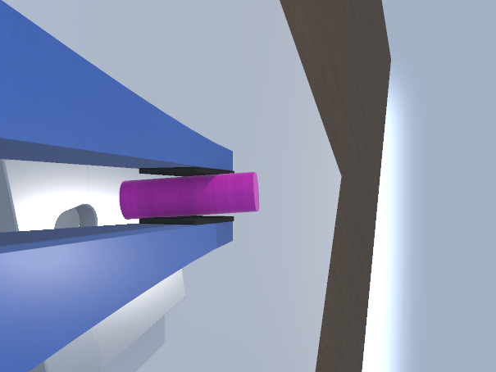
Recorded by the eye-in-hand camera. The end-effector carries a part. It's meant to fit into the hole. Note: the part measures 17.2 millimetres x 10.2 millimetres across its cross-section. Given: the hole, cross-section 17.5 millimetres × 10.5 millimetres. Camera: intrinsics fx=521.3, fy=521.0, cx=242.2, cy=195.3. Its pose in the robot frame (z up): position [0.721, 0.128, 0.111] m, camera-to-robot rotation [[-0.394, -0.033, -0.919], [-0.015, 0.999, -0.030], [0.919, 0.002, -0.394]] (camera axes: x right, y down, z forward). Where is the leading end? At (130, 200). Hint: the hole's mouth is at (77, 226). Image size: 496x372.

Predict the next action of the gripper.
Tilt the part's tail end 5° down in the image and 17° towards the camera, pivoting on its leading end. Roll it 15° counterclockwise, as seen from its tail end. Move the part 8 mm down in the image and 1 mm away from the camera. Then push it straight in.
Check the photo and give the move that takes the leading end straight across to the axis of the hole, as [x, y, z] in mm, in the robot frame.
[-0.7, 7.7, 0.0]
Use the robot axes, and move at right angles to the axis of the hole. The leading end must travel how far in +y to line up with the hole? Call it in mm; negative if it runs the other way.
8
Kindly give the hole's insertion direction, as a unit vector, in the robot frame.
[0.00, 0.00, -1.00]
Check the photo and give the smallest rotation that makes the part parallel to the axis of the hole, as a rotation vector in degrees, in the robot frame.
[-4, 17, 0]
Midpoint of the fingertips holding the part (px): (208, 196)
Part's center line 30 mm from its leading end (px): (240, 192)
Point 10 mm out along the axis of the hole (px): (105, 227)
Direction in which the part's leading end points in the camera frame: [-0.99, 0.06, 0.10]
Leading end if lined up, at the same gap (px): (130, 228)
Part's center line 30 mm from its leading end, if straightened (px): (231, 200)
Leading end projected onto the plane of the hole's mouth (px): (76, 199)
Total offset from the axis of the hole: 8 mm
